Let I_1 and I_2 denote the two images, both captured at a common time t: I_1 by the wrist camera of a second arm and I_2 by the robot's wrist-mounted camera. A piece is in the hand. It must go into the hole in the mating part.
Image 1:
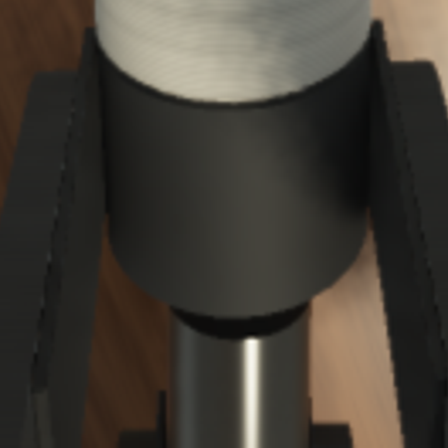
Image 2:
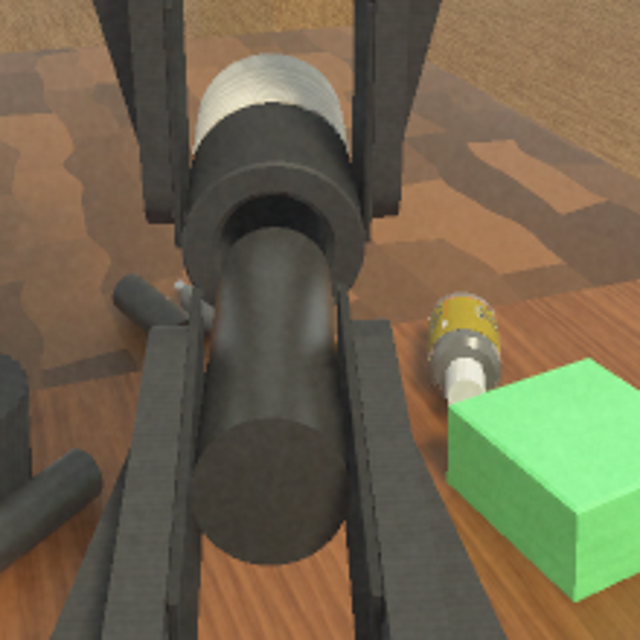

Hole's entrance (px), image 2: (273, 248)
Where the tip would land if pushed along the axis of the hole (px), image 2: (273, 247)
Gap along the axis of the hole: 8 mm
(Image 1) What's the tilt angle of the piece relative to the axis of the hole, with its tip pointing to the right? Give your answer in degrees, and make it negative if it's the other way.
1
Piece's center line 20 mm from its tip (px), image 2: (273, 367)
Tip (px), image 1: (238, 287)
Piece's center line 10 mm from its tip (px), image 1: (238, 384)
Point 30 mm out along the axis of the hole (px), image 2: (278, 401)
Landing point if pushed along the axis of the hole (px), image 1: (237, 218)
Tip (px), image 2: (274, 280)
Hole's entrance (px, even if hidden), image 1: (237, 217)
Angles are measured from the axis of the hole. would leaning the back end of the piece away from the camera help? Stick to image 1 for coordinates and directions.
yes
